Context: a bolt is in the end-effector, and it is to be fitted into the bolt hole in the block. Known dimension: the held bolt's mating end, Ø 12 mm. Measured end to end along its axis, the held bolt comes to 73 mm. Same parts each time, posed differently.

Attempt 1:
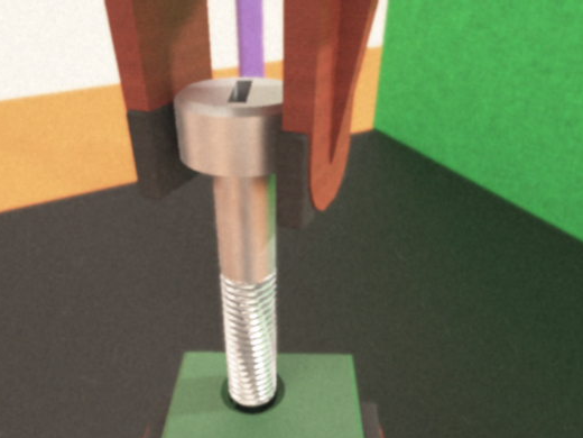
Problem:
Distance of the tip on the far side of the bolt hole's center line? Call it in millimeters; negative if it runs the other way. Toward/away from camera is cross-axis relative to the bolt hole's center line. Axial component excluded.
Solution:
0.0
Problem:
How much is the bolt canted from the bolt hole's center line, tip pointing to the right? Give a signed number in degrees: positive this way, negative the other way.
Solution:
-0.2
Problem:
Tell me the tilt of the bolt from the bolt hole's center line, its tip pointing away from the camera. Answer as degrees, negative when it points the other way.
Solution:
0.1
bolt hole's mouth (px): (252, 389)
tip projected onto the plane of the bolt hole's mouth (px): (252, 389)

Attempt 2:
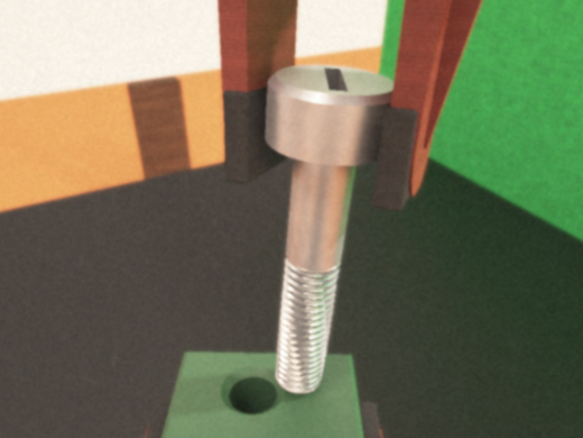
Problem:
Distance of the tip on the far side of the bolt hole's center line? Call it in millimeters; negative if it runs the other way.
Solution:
2.2
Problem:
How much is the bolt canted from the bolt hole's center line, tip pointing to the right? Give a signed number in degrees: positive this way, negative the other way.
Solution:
-3.6
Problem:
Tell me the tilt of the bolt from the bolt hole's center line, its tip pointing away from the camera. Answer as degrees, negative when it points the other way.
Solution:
1.2
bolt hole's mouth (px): (252, 389)
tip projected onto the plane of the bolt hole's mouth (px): (298, 382)

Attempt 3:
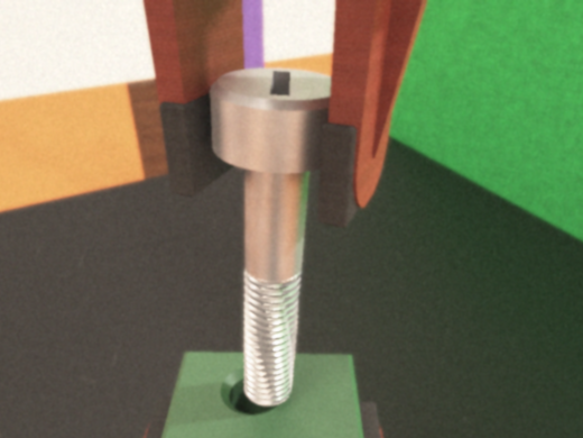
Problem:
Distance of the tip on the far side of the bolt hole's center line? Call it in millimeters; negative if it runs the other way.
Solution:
-2.0
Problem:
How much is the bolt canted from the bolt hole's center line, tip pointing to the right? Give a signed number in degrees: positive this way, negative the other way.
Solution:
-2.3
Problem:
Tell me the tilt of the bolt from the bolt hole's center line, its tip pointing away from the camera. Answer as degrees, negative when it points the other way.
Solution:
1.2
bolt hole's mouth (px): (252, 389)
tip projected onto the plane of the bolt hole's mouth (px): (268, 394)

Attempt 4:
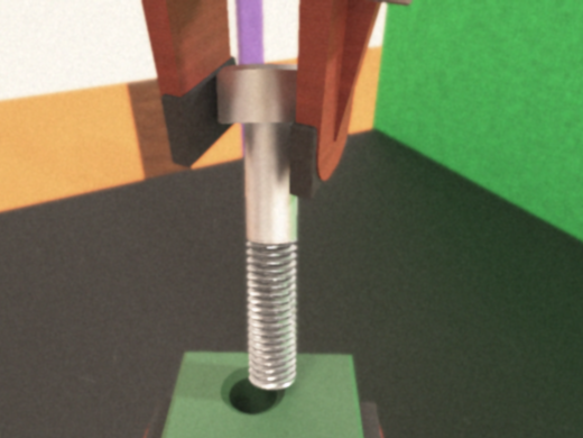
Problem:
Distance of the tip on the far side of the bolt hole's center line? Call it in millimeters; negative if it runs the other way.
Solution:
1.3
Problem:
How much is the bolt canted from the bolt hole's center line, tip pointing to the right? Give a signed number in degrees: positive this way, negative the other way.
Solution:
-0.7
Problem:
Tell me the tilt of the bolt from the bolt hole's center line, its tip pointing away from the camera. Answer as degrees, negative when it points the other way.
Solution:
-17.4
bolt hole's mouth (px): (252, 389)
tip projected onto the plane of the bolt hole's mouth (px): (272, 384)

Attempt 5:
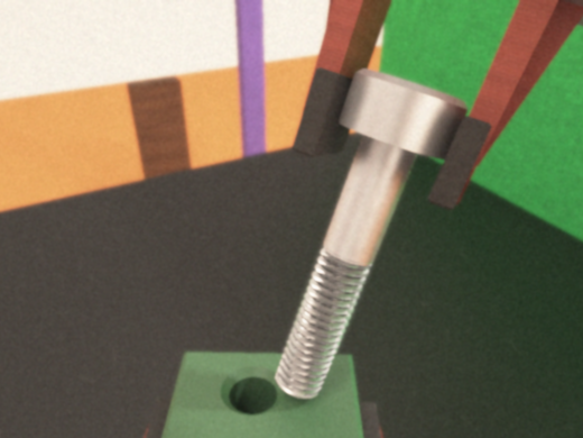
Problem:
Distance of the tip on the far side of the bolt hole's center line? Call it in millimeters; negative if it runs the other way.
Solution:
-0.9
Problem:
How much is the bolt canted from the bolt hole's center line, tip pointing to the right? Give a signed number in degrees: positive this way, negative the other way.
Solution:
-17.2
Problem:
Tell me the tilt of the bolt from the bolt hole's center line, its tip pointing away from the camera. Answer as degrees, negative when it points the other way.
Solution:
-10.3
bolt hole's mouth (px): (252, 389)
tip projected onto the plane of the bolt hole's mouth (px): (296, 391)

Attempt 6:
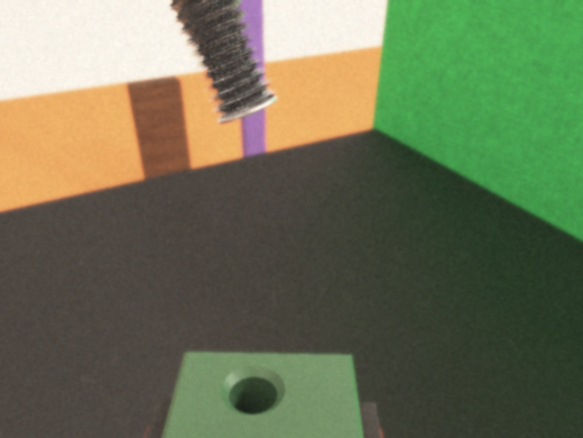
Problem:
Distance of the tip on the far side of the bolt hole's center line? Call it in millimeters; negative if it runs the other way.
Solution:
3.2
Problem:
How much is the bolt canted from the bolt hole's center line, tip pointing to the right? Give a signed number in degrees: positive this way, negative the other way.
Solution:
20.4
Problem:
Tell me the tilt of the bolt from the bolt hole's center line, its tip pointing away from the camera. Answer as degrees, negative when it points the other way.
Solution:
-10.0
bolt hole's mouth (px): (252, 389)
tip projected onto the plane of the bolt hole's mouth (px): (257, 379)

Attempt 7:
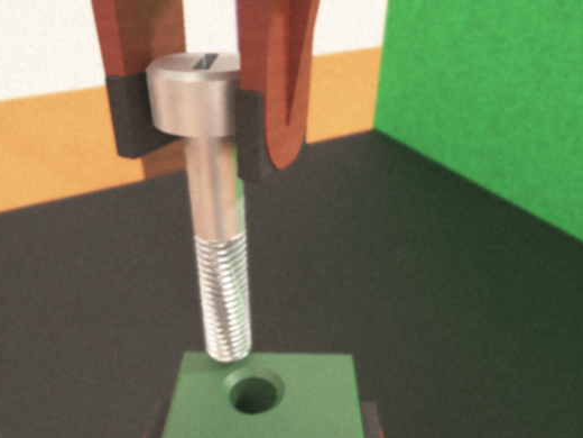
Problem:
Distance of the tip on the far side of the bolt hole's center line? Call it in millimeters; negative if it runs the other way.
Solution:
13.3
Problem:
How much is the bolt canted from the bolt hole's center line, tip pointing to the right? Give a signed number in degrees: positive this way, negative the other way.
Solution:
0.0
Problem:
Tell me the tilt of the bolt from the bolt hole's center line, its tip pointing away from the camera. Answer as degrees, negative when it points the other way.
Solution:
0.0
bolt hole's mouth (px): (252, 389)
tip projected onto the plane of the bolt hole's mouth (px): (229, 354)

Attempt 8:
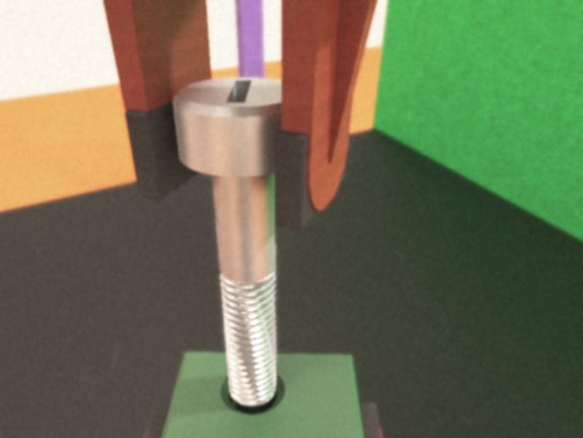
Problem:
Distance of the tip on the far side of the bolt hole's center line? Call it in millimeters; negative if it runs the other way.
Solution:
0.0
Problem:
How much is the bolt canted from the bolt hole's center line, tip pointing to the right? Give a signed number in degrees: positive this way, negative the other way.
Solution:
0.0
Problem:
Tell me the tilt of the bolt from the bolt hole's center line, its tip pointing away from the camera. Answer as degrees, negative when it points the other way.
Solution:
0.0
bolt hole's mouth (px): (252, 389)
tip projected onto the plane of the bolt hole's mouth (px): (252, 389)
